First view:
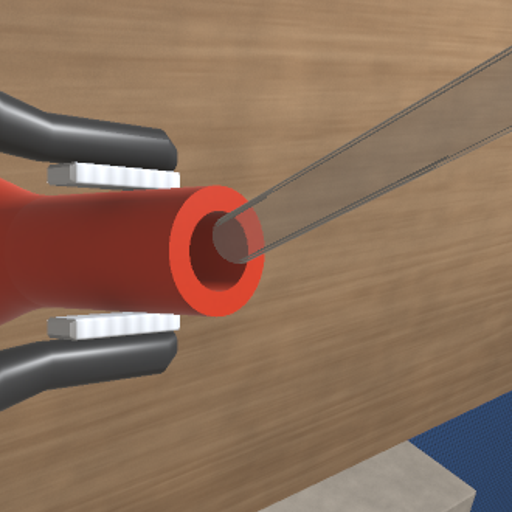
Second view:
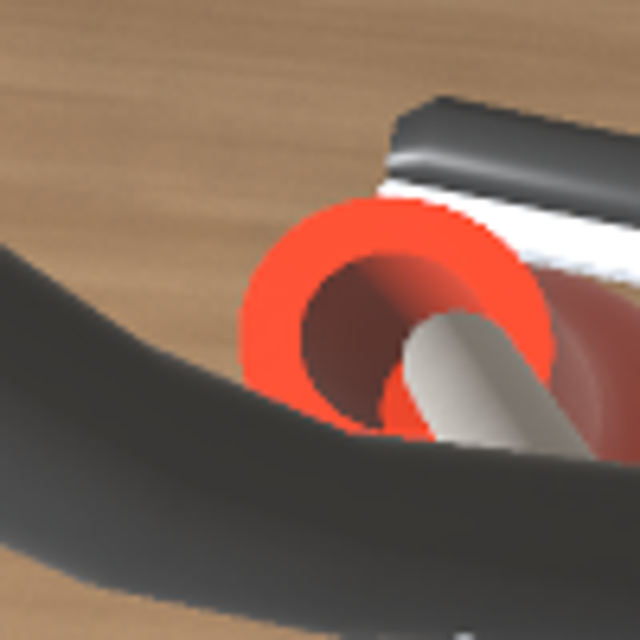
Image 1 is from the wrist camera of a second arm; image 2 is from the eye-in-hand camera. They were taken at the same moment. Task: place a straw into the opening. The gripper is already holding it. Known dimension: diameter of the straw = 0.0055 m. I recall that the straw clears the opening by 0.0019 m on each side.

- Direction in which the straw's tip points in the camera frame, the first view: [-0.64, 0.26, 0.73]
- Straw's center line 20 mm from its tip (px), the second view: (509, 443)
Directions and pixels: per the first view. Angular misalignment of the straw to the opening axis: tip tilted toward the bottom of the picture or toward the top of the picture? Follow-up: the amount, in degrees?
Down, 15°
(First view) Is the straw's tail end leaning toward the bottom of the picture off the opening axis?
No
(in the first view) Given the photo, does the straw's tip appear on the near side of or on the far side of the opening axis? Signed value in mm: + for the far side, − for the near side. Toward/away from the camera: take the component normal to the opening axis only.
-4.1
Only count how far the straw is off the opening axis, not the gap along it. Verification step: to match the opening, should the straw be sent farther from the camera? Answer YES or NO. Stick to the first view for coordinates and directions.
YES
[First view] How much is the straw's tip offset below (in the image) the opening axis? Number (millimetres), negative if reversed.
-1.3
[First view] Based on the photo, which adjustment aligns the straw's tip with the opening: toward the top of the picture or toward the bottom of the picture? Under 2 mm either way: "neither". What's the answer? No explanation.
neither
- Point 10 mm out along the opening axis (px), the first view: (285, 250)
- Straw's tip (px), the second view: (461, 365)
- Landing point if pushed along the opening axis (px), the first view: (193, 239)
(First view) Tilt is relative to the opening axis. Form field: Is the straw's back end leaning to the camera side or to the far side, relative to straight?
The back end leans 15° to the camera side.
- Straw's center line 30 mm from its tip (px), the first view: (416, 141)
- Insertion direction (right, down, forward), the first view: [-0.83, 0.00, 0.55]
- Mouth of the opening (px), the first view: (219, 251)
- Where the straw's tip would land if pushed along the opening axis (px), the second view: (476, 382)
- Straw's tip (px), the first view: (235, 239)
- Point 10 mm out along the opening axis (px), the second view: (369, 314)
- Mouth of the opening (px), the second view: (397, 342)
